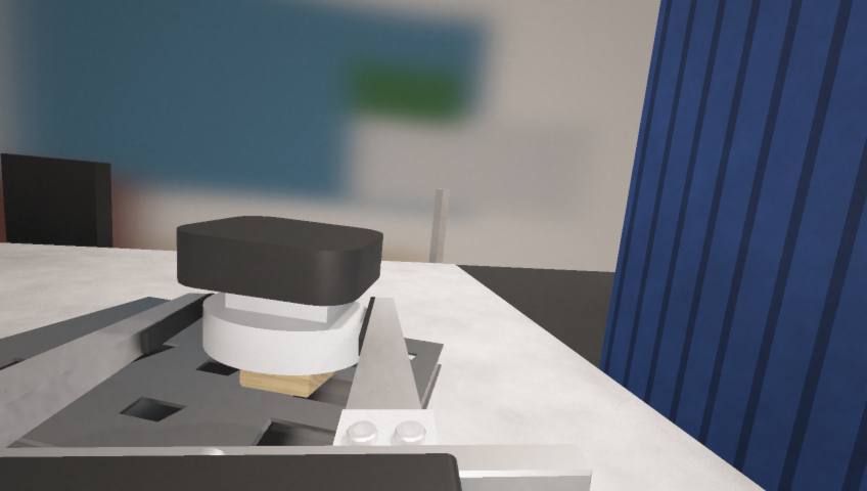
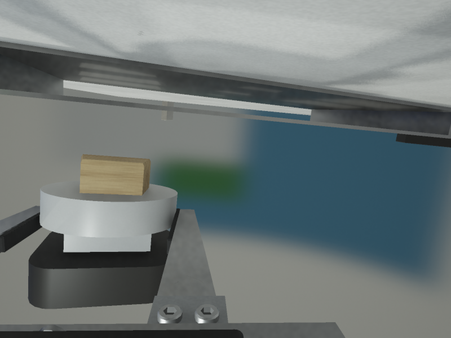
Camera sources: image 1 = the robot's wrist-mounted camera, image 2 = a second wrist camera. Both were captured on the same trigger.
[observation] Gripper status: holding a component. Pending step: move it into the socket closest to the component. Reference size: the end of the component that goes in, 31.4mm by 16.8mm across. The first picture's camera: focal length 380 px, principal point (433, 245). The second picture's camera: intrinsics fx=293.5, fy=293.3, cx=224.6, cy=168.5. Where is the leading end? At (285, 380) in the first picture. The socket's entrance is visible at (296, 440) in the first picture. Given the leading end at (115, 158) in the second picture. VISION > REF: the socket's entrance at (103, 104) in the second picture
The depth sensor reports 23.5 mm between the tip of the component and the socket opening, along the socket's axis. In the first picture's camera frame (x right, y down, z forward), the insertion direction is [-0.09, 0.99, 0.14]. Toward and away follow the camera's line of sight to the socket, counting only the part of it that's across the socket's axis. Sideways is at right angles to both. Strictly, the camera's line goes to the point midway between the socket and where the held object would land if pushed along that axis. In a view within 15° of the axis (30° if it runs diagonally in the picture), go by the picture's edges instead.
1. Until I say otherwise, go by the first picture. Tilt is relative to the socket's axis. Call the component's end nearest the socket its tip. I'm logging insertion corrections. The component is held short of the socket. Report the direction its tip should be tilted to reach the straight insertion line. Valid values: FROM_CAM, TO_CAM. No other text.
TO_CAM
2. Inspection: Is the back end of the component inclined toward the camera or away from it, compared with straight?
The back end is inclined 2° toward the camera.
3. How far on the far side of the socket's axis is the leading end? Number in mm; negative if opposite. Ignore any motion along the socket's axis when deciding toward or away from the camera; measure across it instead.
2.5
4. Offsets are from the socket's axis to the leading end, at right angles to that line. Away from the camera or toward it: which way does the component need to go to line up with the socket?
toward
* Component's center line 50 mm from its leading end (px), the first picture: (290, 248)
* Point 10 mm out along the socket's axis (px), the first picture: (297, 415)
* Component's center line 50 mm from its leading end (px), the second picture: (109, 263)
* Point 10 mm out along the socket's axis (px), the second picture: (103, 127)
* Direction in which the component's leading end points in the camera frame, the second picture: [0.11, -0.98, -0.14]
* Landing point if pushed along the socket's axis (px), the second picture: (117, 105)
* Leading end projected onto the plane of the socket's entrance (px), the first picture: (283, 437)
